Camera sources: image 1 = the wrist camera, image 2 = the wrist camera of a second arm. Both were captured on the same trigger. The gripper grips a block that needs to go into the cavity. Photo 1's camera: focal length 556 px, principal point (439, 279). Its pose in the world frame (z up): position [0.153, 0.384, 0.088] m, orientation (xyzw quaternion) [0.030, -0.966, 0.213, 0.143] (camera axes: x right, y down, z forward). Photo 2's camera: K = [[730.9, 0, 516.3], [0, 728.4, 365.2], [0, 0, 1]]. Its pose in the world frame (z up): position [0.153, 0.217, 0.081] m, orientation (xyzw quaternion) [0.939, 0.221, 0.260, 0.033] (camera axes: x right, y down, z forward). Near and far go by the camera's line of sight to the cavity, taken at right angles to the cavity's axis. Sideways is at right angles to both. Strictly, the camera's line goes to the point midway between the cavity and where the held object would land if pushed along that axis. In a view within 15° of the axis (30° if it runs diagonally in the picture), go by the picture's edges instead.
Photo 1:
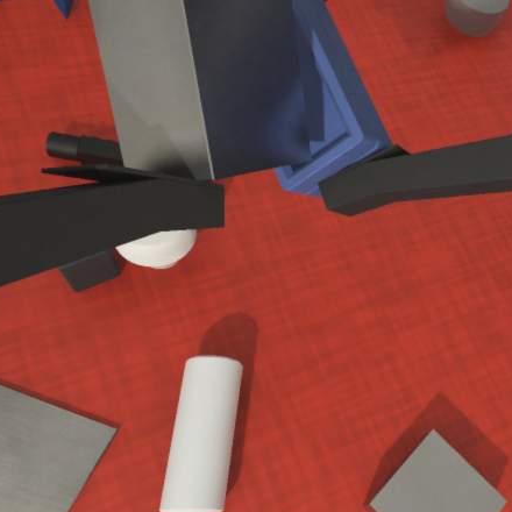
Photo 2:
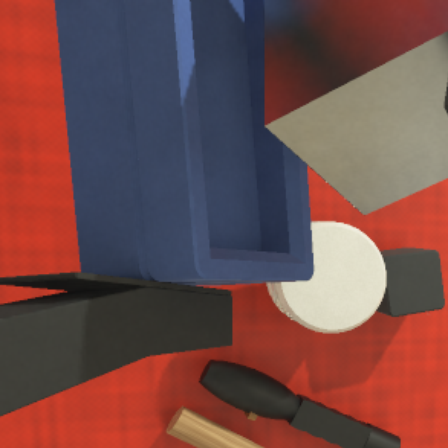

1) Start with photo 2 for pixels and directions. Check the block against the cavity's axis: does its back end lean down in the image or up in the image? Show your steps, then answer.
Leading end at (311, 42)
10 mm back along its center line: (363, 14)
If it were straight, that would be at (367, 34)
The difference has a component of 20.5 px up in the image
At about 7.09 px/mm, that's 20.5 / 7.09 = 2.9 mm
Its back end leans asin(2.9 / 10) = 17° that way, so its leading end points down in the image
Answer: Up

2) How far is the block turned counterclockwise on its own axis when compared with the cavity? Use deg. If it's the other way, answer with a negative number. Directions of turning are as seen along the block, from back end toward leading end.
-28

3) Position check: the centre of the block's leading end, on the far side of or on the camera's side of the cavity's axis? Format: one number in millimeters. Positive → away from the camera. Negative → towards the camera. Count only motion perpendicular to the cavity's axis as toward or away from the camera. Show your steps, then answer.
Photo 2: leading end at (311, 42), cavity at (249, 83)
Photo 1: leading end at (265, 66), cavity at (282, 77)
Let g be the gap along the axis, d the offset away from photo 2's camera, and s the offset downward in photo 2
s ≈ -4.8 mm
In photo 2 it looks 10.8 mm out along the axis: 0.84 g + 0.55 d + 0.01 s = 10.8
In photo 1 it looks -0.7 mm across the axis (down is positive): 0.97 d - 0.26 s = -0.7
Solving: g = 14.2 mm, d = -2.0 mm
Answer: -2.0

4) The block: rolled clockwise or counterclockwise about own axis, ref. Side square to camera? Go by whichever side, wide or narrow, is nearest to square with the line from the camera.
Counterclockwise

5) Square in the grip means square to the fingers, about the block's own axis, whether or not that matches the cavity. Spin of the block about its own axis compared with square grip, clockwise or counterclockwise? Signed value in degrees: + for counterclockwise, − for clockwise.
1
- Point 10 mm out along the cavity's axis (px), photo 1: (261, 67)
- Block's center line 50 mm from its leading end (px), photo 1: (148, 50)
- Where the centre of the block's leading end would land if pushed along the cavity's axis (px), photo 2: (235, 54)
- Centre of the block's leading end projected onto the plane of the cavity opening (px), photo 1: (294, 81)

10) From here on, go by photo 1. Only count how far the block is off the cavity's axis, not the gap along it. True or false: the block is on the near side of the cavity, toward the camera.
True

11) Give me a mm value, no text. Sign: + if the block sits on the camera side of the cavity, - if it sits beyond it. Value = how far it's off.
5.1

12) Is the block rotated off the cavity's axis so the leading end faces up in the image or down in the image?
Up
